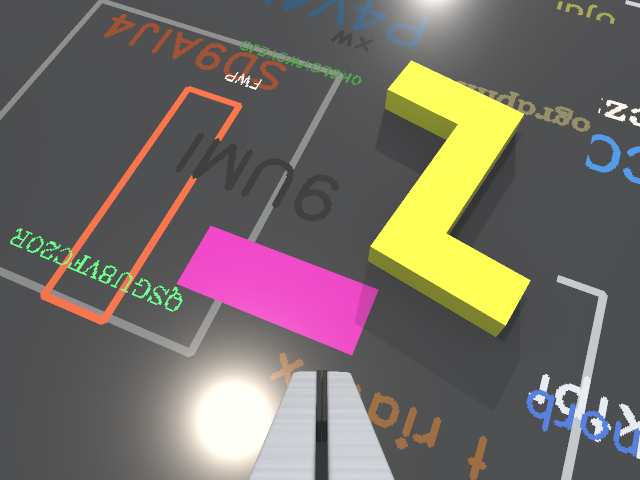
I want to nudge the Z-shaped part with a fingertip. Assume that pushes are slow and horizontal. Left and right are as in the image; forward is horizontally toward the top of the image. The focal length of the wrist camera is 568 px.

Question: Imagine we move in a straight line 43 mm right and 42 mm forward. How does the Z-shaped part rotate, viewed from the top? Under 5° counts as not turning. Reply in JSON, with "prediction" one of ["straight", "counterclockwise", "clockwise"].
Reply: {"prediction": "counterclockwise"}

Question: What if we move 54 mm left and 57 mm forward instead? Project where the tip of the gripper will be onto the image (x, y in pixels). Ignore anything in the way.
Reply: (159, 206)

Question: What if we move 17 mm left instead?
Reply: (262, 379)

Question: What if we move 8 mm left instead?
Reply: (293, 379)
